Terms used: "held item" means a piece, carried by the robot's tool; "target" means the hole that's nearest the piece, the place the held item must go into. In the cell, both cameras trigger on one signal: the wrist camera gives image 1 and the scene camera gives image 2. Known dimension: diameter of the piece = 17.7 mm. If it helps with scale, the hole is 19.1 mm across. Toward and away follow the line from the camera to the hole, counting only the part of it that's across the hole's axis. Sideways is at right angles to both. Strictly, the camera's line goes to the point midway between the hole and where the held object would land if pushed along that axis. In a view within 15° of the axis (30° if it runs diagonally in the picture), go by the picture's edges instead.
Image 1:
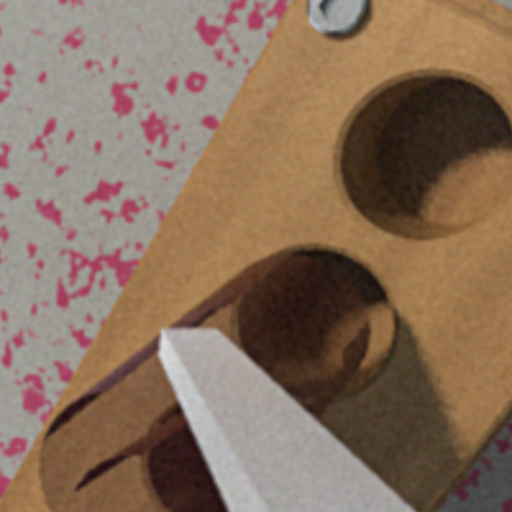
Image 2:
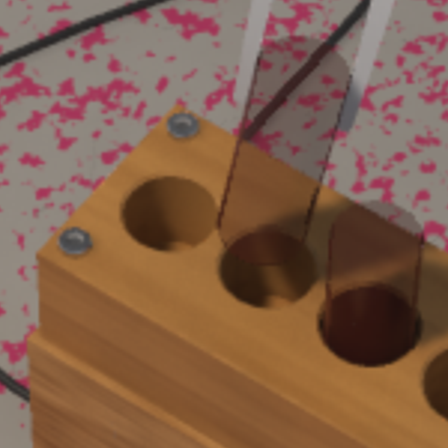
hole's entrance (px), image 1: (311, 325)
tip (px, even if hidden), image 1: (294, 324)
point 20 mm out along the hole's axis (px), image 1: (266, 353)
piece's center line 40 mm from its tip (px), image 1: (170, 446)
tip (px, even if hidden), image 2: (260, 231)
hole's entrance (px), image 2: (268, 266)
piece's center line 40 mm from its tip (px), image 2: (294, 105)
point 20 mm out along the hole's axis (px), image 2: (271, 203)
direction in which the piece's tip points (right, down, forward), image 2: [-0.14, 0.66, 0.74]
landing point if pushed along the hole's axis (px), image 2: (259, 264)
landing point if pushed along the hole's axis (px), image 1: (316, 311)

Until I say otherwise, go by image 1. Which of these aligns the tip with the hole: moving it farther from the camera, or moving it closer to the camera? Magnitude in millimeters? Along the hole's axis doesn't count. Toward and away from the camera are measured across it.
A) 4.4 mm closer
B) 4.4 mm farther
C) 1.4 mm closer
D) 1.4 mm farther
D

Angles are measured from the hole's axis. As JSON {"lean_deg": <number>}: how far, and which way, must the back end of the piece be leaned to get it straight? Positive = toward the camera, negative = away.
{"lean_deg": 5}

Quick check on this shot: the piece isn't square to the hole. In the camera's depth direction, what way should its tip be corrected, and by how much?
Away from the camera, 5°

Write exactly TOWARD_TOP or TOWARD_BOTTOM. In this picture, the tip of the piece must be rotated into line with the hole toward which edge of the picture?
TOWARD_BOTTOM
